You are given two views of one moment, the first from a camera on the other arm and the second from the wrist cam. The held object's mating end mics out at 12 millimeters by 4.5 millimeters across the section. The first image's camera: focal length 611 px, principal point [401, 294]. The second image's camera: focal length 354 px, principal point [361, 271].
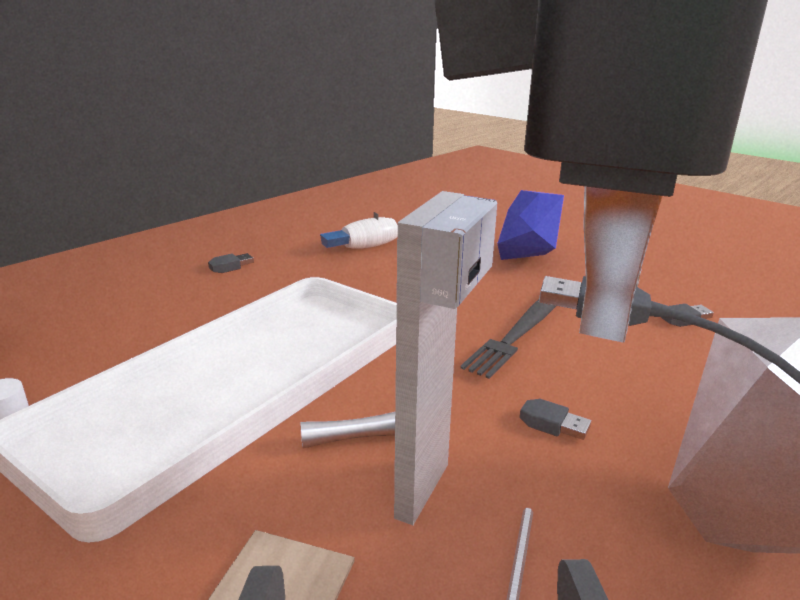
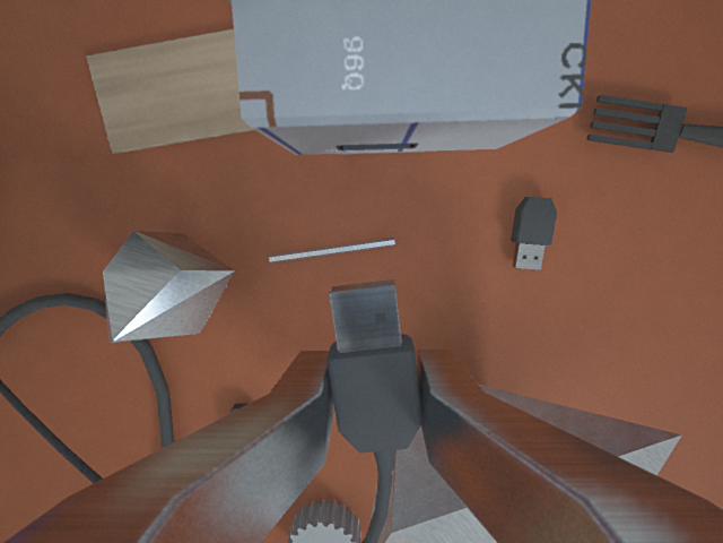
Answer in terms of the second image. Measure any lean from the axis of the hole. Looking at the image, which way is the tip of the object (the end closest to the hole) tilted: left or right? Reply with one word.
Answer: left
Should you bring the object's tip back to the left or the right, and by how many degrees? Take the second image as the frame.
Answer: The right, 6.0°
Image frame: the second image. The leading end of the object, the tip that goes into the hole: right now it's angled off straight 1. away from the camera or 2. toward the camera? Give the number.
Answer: 2
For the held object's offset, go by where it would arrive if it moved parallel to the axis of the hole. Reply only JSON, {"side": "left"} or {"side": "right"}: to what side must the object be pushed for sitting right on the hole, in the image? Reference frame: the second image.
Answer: {"side": "right"}
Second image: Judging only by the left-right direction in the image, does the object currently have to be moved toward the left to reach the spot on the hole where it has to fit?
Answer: No
